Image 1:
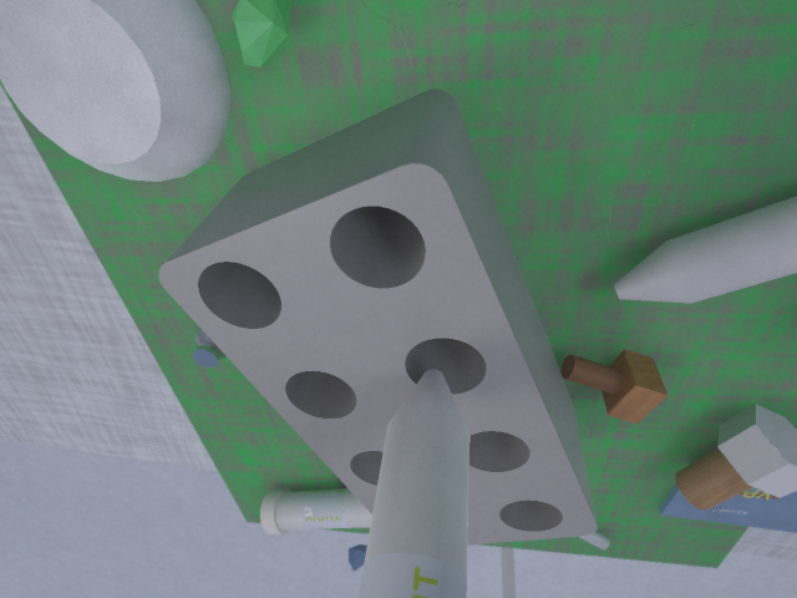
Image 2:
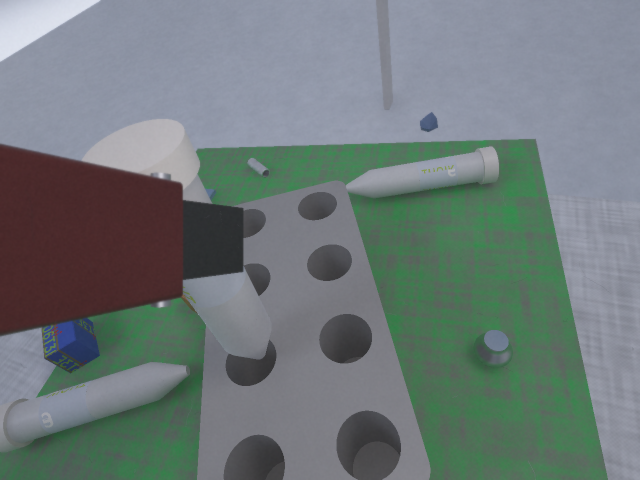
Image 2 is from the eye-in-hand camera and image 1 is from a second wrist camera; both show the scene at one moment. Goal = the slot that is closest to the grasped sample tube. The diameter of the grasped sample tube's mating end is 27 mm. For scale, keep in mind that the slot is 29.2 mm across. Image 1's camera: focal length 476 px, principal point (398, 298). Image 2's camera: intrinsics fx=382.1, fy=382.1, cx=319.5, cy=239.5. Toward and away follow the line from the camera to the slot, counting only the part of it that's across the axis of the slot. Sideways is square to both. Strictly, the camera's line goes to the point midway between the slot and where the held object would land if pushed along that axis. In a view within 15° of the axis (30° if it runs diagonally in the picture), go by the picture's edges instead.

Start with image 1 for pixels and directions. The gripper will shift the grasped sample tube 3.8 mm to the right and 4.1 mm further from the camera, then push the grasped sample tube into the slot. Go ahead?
No. That move goes the wrong way. Swing the grasped sample tube's rear end 3 deg nearer to the camera, pivoting on its tip. Move the grasped sample tube 3.8 mm to the right and 4.1 mm nearer to the camera. Then guide it straight in.
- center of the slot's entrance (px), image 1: (445, 367)
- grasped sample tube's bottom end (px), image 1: (433, 375)
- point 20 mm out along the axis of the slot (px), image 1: (441, 412)
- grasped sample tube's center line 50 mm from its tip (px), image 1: (420, 511)
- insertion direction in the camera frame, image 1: [0.13, -0.62, 0.77]
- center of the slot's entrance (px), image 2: (250, 359)
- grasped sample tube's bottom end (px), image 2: (259, 353)
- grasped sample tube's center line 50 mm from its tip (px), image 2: (228, 302)
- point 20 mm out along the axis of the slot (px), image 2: (238, 343)
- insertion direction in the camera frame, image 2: [0.19, 0.64, 0.75]
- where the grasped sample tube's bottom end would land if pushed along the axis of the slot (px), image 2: (259, 354)
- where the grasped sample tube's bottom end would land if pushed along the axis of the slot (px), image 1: (433, 374)
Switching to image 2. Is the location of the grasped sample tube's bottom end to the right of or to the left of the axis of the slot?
right
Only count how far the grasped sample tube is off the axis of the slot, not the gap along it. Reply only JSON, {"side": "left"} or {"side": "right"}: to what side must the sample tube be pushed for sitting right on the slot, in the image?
{"side": "left"}
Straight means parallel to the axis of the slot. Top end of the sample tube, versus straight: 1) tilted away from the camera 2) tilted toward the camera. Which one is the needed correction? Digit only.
2
